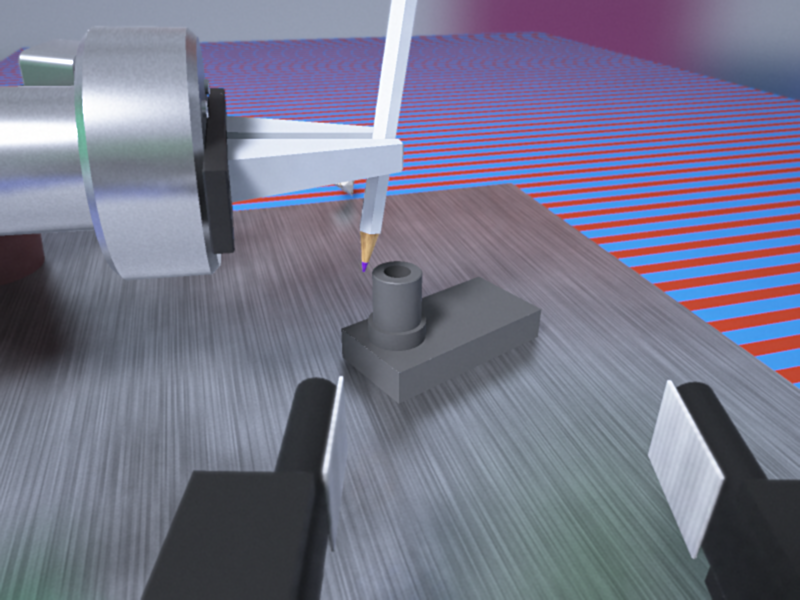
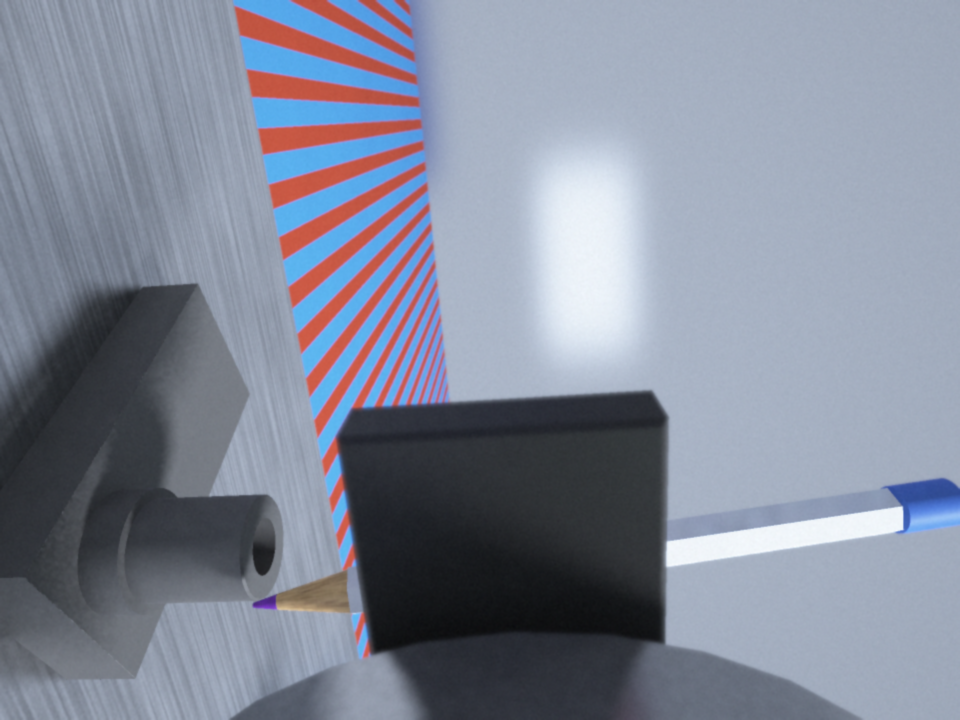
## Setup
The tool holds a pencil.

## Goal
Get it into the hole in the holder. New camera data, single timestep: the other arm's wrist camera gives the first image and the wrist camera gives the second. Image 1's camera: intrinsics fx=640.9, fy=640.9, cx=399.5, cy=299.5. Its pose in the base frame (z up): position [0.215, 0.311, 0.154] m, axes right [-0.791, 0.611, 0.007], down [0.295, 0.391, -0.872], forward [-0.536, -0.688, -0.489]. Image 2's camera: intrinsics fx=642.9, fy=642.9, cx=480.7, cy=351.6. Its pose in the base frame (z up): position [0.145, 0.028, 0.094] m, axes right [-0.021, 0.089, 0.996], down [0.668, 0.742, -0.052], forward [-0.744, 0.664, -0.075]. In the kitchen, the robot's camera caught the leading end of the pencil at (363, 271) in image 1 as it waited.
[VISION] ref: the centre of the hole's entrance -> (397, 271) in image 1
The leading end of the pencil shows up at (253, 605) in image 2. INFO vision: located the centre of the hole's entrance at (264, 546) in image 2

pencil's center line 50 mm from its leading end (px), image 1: (383, 140)
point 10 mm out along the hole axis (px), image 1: (397, 248)
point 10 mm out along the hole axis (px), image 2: (315, 544)
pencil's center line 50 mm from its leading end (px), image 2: (537, 562)
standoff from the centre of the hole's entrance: 3 mm
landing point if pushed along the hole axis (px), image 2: (237, 605)
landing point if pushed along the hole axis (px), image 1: (363, 278)
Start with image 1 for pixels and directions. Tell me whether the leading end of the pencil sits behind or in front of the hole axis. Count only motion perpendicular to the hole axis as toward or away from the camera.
in front
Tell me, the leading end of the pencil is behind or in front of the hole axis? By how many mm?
in front, 5 mm
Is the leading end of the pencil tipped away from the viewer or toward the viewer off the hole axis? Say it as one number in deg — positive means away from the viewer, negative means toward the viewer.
-3
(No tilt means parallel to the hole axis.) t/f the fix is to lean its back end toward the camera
true
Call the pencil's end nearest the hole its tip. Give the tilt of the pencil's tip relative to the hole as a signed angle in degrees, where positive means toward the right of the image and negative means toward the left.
-9°
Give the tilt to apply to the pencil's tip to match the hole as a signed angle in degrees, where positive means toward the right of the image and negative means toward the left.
+9°
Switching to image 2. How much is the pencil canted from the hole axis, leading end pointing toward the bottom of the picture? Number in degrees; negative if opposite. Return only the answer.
7
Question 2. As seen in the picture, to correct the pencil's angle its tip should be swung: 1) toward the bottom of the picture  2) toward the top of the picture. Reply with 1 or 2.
2
